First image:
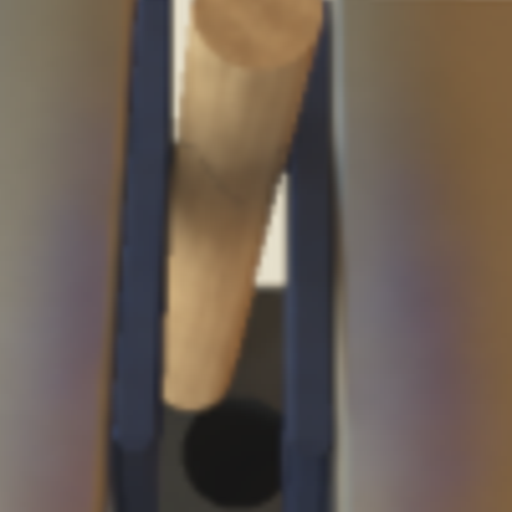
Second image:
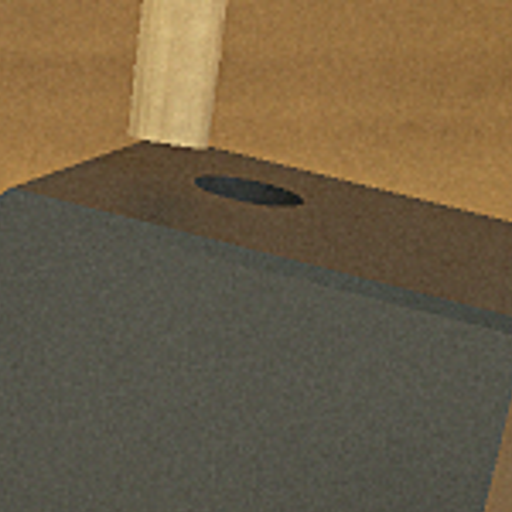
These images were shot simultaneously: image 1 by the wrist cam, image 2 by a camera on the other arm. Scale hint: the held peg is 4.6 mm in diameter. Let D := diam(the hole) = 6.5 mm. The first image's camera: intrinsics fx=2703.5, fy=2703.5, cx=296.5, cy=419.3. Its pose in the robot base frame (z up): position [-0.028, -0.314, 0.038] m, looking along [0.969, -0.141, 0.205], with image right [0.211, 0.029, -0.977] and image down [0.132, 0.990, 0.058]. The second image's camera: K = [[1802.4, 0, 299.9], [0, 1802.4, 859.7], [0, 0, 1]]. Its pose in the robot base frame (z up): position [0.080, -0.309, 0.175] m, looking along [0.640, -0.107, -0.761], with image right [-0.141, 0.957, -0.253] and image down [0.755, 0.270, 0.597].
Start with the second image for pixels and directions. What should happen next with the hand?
Tilt the held peg's tail end 8 degrees towards the camera, pivoting on its tip. Shift the held peg 5.0 mm right and 1.2 mm away from the camera. Then slide it straight in.
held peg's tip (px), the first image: [191, 368]
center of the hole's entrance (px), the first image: [238, 452]
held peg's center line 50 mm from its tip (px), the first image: [243, 78]
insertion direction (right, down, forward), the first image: [0.06, 0.14, 0.99]
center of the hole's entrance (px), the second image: [248, 191]
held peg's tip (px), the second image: [168, 142]
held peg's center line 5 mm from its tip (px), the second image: [179, 46]
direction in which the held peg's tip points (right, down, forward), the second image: [-0.15, 0.91, 0.39]
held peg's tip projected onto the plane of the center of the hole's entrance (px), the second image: [163, 179]
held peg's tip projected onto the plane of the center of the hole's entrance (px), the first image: [194, 374]
